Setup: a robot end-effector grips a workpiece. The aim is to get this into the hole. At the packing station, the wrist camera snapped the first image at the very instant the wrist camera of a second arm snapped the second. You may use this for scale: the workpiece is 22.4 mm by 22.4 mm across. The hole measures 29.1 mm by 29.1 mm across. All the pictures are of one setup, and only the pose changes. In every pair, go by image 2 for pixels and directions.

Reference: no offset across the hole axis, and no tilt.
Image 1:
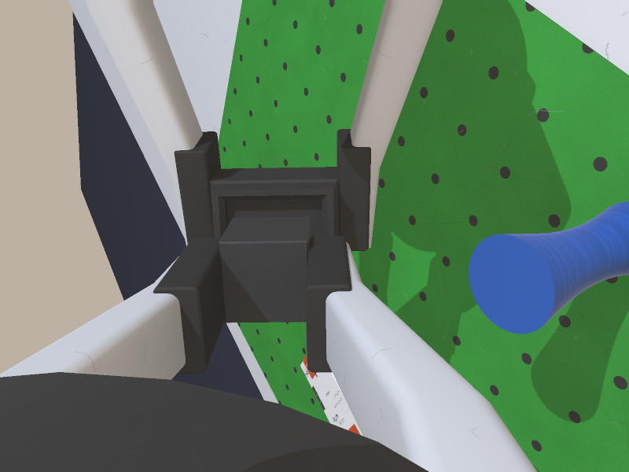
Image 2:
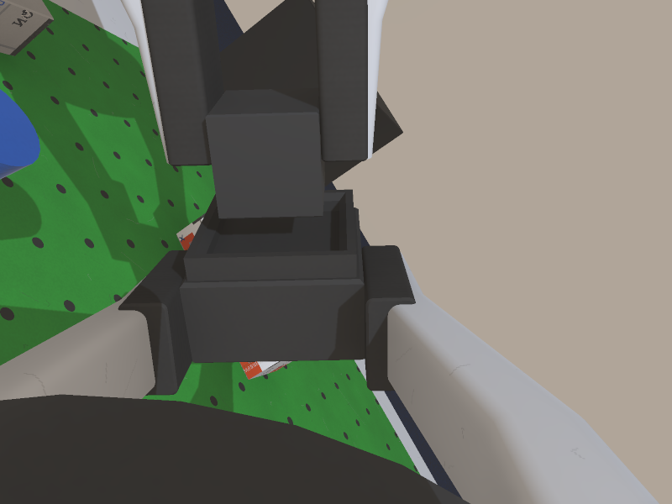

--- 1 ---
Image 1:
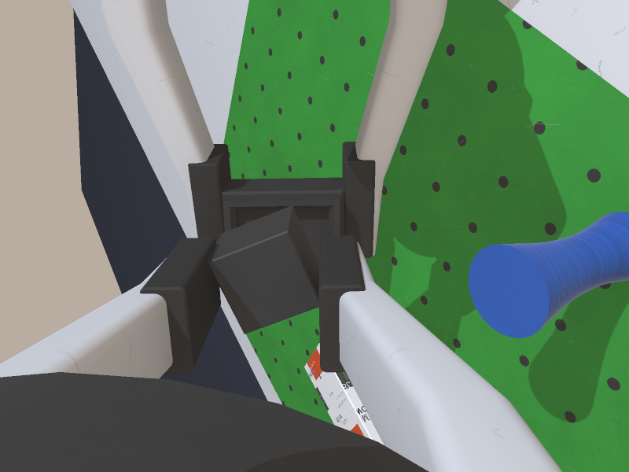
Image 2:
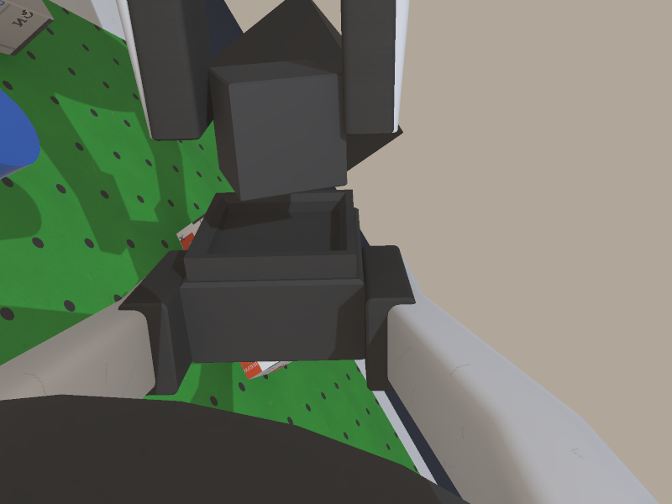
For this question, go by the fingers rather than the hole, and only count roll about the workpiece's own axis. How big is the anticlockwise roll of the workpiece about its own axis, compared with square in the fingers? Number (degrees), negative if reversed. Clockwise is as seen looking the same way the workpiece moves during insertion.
21

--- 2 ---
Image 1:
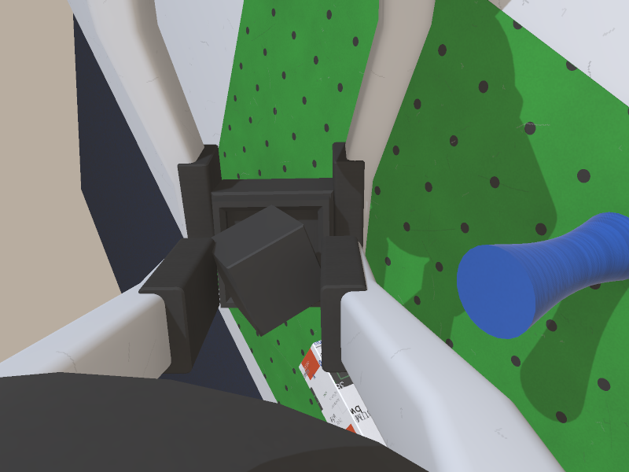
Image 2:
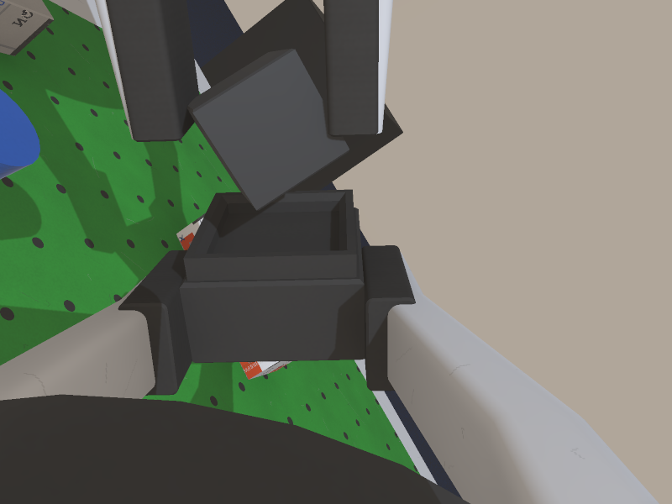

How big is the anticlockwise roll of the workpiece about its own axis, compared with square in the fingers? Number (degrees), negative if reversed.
21

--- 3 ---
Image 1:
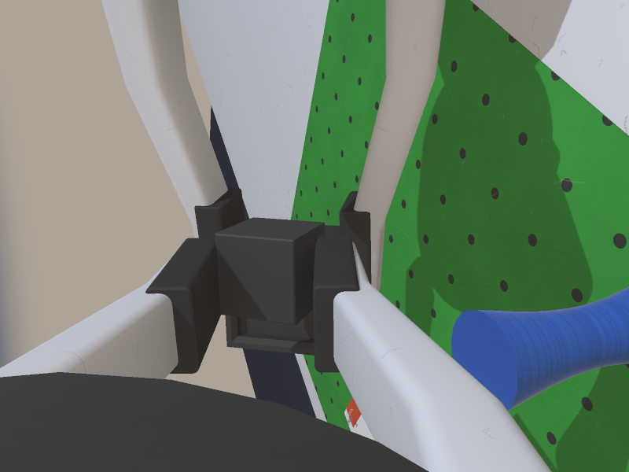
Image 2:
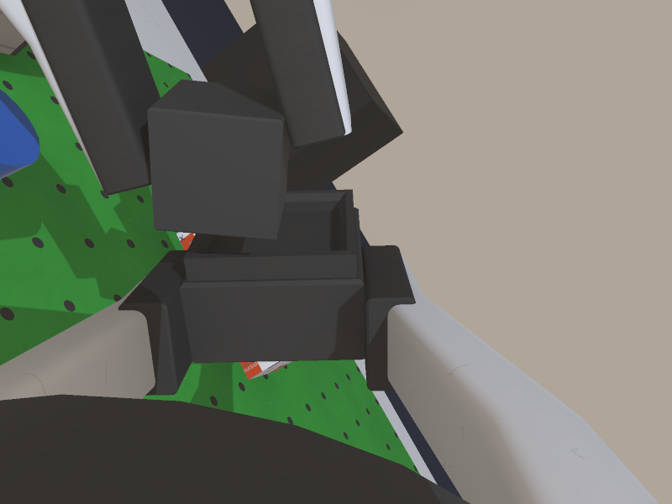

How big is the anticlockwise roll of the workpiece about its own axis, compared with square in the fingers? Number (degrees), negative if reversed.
-1
